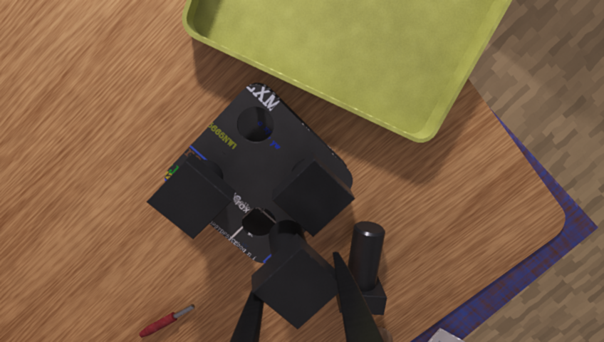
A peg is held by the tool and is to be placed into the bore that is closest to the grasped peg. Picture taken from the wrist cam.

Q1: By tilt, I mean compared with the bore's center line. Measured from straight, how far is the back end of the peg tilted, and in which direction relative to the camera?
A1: 2°, toward the camera
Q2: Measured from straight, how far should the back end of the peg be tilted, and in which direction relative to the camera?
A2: 2°, away from the camera
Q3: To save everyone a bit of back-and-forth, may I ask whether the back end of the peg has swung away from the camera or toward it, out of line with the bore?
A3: Toward
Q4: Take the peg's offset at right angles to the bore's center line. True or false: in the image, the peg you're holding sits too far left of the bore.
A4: False
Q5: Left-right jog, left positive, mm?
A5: 17.8 mm
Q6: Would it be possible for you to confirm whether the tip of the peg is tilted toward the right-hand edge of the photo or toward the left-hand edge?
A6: It is tilted toward the left-hand edge.
